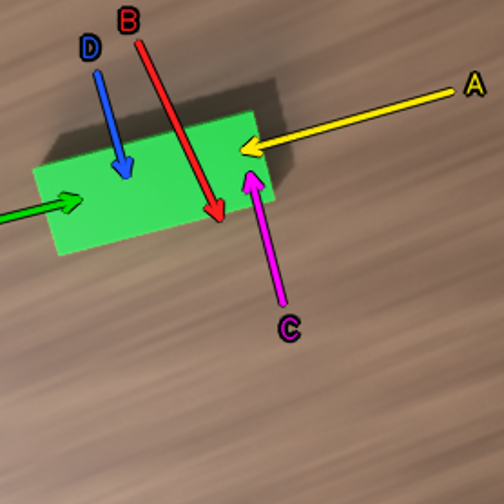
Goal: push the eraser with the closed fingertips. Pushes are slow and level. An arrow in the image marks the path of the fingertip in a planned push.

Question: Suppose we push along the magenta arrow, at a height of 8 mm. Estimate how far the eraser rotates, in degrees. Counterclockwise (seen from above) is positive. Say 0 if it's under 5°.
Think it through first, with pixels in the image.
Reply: The push goes from (283, 303) to (250, 174).
In the image, it goes mostly up.
The center of mass is at (156, 181).
The push's line passes right of the center of mass.
Pushing up, right of the center of mass, turns it counterclockwise.
Answer: 22
